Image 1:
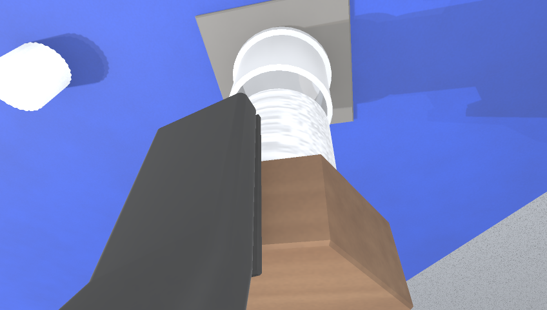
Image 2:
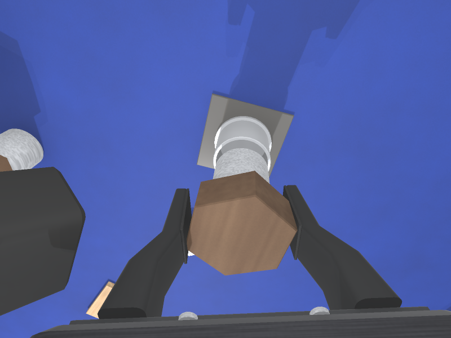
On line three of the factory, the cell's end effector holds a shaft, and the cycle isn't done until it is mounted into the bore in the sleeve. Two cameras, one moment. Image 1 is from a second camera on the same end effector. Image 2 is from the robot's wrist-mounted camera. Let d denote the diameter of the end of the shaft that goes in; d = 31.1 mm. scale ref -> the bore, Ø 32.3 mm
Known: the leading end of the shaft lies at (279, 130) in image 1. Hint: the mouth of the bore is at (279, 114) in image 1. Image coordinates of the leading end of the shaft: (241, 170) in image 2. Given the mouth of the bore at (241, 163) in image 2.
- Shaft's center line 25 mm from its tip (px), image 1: (276, 188)
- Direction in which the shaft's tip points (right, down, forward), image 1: [0.05, -0.66, 0.75]
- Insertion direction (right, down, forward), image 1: [0.05, -0.65, 0.76]
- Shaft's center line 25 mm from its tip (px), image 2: (240, 196)
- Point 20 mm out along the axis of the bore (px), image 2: (240, 181)
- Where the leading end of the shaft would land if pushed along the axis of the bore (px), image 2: (241, 162)
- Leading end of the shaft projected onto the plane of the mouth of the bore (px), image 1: (280, 114)

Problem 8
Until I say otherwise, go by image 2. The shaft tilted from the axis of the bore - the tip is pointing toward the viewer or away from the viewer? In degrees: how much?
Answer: 0°

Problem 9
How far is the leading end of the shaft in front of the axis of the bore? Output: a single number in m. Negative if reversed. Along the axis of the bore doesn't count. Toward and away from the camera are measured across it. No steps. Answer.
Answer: +0.0004

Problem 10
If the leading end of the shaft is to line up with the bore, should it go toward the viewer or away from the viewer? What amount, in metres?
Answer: 0.0004 m away
